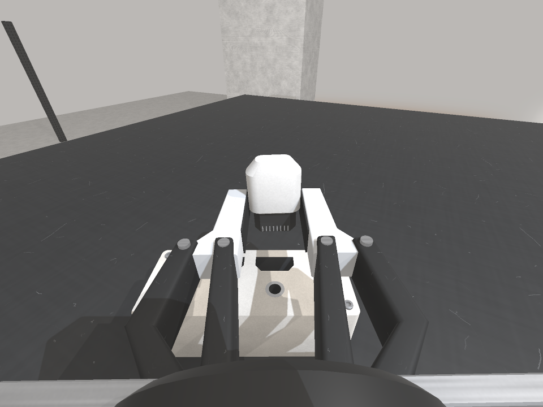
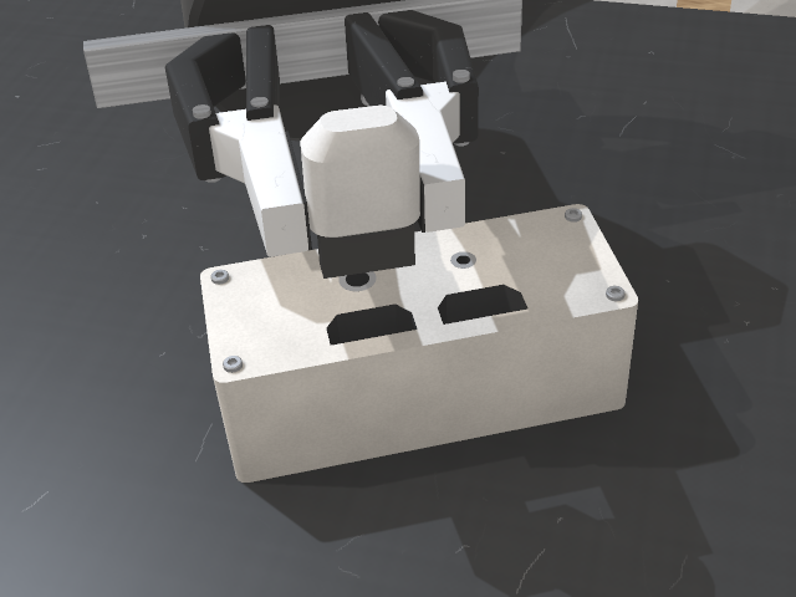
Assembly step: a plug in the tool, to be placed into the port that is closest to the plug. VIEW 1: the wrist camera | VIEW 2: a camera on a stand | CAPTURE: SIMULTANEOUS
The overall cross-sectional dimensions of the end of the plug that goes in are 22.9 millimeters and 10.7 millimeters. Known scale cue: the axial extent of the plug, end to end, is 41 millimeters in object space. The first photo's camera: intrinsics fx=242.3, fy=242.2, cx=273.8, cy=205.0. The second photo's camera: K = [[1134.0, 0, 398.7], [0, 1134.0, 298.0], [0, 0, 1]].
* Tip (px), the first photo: (275, 225)
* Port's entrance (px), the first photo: (274, 263)
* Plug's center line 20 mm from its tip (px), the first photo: (274, 195)
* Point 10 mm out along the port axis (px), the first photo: (274, 251)
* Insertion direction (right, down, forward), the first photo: [-0.01, 0.84, 0.55]
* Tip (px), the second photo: (365, 259)
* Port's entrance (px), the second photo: (370, 323)
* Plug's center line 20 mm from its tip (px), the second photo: (362, 193)
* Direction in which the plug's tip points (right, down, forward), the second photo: [0.02, 0.75, 0.66]
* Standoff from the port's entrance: 26.2 mm
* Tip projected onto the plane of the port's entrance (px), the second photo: (372, 334)
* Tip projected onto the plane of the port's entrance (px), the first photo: (274, 258)
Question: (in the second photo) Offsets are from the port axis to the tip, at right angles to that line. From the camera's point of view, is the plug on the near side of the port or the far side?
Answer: The near side.
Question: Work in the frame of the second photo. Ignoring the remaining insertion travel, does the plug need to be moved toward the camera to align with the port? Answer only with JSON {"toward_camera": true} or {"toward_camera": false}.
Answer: {"toward_camera": false}
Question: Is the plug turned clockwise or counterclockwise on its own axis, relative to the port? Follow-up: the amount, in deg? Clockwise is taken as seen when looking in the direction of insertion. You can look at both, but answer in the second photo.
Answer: 0°
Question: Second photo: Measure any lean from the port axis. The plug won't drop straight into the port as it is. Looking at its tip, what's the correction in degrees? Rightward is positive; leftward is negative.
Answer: +2°
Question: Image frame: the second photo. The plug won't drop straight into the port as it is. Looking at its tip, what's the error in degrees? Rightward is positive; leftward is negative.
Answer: -2°
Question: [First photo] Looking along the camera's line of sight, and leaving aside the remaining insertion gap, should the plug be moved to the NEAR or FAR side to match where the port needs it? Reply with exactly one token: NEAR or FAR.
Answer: NEAR
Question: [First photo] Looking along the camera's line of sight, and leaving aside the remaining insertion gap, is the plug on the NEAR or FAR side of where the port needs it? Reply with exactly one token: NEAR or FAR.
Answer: FAR
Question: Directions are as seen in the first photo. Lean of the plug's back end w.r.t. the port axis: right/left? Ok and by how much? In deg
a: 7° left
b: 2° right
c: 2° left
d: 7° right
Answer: c
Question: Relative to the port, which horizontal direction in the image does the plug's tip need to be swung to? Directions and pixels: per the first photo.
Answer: Left
